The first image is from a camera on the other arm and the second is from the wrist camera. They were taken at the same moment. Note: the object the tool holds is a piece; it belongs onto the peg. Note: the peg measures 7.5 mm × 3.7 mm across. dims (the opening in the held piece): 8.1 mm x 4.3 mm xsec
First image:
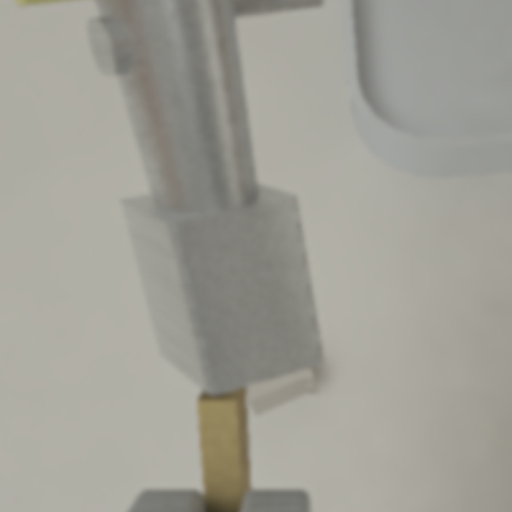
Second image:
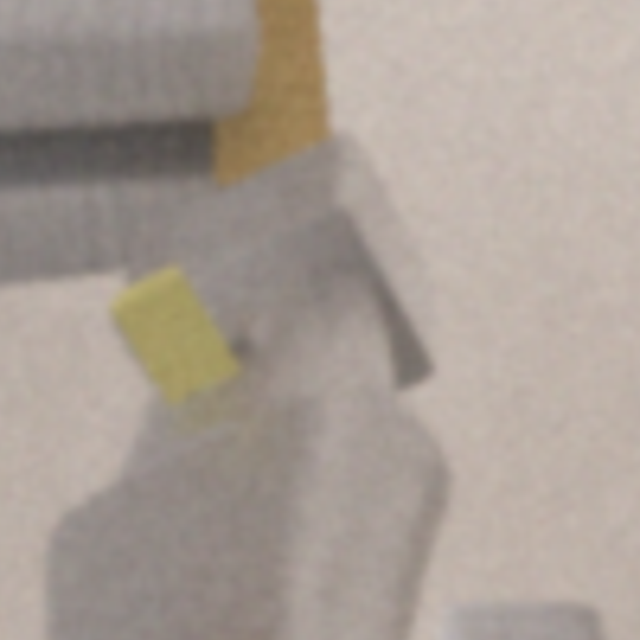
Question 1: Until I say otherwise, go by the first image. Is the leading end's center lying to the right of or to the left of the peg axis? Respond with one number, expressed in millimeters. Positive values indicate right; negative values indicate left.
+2

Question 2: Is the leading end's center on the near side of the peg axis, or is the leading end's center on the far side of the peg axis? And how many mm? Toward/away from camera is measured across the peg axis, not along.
0 mm

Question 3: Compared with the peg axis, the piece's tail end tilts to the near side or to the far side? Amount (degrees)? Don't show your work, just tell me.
near side, 3°

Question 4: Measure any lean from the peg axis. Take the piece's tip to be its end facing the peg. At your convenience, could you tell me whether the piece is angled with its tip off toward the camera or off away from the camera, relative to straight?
Away

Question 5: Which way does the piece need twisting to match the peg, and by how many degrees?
Clockwise, 28°

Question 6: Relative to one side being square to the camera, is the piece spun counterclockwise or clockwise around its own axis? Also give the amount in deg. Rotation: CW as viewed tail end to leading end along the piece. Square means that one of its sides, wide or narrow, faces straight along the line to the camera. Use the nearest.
counterclockwise, 17°

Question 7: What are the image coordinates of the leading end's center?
(239, 359)

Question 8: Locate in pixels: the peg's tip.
(222, 388)

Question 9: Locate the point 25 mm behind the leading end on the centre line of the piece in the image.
(178, 68)

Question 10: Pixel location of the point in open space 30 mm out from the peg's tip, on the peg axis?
(201, 34)

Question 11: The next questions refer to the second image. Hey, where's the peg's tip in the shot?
(278, 213)

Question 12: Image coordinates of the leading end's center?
(288, 259)

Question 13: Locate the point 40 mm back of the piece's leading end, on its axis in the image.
(246, 533)

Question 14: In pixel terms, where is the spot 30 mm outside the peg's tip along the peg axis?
(293, 467)

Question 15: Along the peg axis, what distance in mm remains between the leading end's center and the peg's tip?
3 mm

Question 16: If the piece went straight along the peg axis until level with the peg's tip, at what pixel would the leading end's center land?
(286, 238)

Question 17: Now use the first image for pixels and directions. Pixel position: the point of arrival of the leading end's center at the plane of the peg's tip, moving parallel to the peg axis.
(241, 387)

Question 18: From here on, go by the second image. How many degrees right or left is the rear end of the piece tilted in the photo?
4° left.

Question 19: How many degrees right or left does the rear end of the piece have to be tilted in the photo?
4° right.
